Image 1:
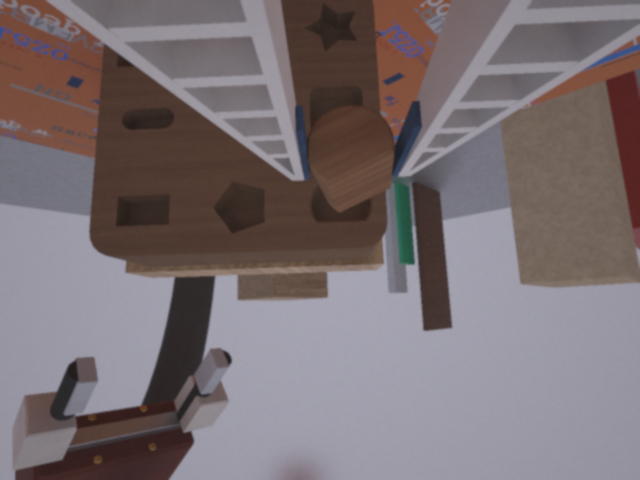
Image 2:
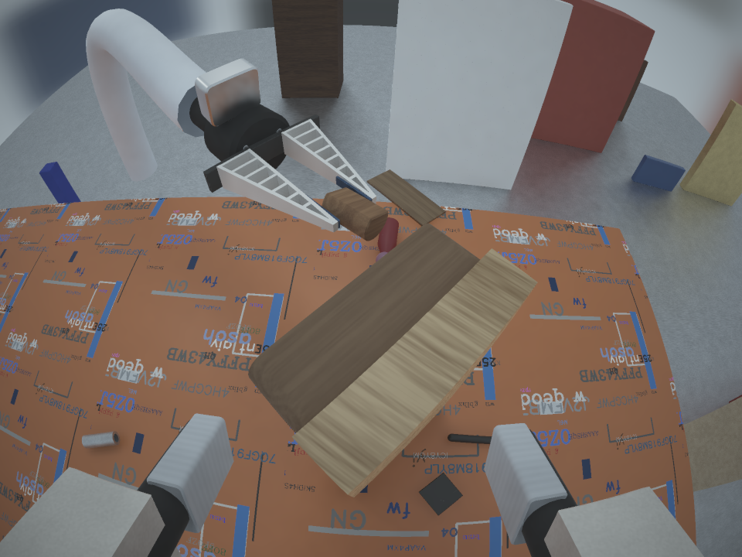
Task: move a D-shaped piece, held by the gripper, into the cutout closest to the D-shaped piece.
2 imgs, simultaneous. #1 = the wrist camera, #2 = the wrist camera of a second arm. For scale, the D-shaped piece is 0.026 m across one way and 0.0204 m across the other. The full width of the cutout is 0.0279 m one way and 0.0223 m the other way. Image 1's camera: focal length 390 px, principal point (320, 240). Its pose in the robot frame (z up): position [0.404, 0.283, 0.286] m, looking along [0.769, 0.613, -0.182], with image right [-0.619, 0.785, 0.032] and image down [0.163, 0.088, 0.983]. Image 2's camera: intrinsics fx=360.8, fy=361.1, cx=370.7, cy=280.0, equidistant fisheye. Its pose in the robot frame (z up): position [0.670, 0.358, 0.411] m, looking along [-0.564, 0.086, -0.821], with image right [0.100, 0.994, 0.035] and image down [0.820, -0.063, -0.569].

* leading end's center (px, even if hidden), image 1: (356, 184)
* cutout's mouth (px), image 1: (340, 202)
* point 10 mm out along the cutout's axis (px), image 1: (341, 196)
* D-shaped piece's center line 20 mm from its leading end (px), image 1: (353, 167)
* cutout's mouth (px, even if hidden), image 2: (407, 257)
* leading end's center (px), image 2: (377, 224)
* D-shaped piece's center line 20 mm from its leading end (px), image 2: (354, 210)
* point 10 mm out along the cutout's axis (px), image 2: (395, 248)
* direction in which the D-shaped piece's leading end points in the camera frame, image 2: [0.79, 0.53, -0.30]
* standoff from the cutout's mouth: 31.2 mm
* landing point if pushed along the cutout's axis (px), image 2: (413, 251)
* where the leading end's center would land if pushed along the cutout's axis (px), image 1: (352, 205)
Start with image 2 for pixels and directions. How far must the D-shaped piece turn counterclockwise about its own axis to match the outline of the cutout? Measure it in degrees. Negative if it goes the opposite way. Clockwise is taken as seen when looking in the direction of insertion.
-23
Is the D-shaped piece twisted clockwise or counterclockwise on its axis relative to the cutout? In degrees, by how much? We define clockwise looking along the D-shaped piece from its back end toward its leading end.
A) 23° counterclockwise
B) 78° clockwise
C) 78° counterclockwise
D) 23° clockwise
A
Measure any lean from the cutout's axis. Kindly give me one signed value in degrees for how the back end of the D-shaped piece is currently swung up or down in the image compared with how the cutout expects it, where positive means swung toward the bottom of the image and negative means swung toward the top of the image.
+5°
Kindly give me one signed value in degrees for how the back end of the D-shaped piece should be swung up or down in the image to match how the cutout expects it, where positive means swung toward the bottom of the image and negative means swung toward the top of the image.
-5°
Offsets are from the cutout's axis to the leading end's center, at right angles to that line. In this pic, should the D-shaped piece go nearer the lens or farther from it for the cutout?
Nearer
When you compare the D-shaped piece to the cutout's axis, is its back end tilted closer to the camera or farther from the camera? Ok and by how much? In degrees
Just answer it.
5° closer
